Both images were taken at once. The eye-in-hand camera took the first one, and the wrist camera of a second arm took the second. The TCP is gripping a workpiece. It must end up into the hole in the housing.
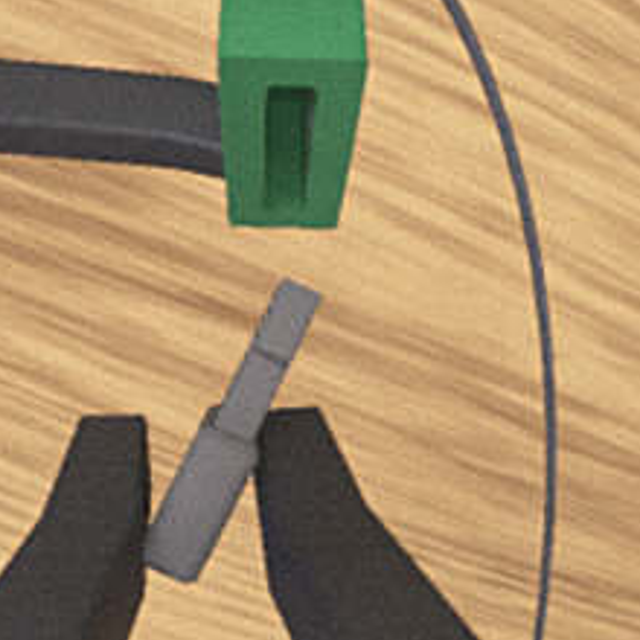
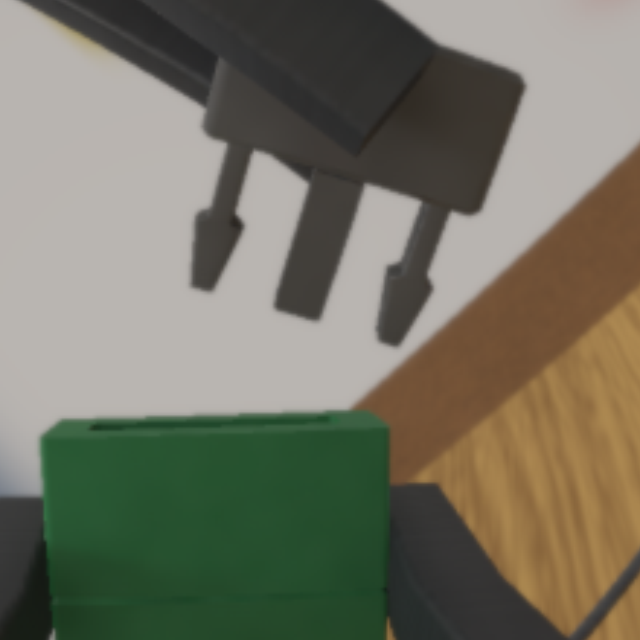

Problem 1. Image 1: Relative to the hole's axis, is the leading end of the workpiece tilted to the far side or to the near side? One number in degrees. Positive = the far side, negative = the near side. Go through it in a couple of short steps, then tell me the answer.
If it were straight, the workpiece would be seen about 69° from end-on
It's seen about 86° from end-on
Its tail end leans 86 - 69 = 17° to the far side, so its leading end points to the near side
Answer: -17
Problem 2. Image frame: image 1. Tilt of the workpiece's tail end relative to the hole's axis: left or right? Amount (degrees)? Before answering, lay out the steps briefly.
Leading end at [296, 292]
30 mm back along its center line: [202, 486]
If it were straight, that would be at [289, 510]
The difference has a component of 91.6 px left
At about 7.48 px/mm, that's 91.6 / 7.48 = 12.2 mm
Its tail end leans asin(12.2 / 30) = 24° that way, so its leading end points right
Answer: left, 24°
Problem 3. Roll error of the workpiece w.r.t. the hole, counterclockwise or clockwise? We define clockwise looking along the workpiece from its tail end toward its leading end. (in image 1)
clockwise
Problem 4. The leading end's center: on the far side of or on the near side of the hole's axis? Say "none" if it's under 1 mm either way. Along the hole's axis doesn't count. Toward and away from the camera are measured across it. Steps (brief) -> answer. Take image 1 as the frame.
Image 1: leading end at [296, 292], hole at [287, 157]
Image 2: leading end at [296, 310], hole at [214, 423]
Let g be the gap along the axis, d the offset away from image 1's camera, and s the offset to the right in image 1
s ≈ 1.4 mm
In image 1 it looks 18.4 mm out along the axis: 0.87 g + 0.5 d = 18.4
In image 2 it looks 11.4 mm across the axis (right is positive): 1.0 d - 0.03 s = 11.4
Solving: g = 14.6 mm, d = 11.4 mm
Answer: far side
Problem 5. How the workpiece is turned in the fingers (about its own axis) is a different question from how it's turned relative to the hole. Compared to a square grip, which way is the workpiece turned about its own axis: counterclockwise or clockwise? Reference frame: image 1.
counterclockwise
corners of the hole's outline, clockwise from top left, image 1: [265, 85], [318, 86], [304, 213], [263, 212]
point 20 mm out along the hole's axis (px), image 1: [285, 299]
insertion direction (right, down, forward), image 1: [0.07, -0.93, 0.35]
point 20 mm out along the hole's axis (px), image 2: [209, 272]
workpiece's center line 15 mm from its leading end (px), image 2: [329, 206]
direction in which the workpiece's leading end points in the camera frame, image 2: [-0.24, 0.84, 0.48]
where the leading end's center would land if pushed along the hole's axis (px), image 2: [298, 418]
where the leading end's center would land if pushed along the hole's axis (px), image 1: [297, 197]
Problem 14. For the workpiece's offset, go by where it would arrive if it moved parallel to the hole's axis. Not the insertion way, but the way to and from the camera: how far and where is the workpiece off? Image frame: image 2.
2.4 mm too far from the camera
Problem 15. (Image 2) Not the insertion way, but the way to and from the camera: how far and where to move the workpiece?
2.4 mm closer to the camera
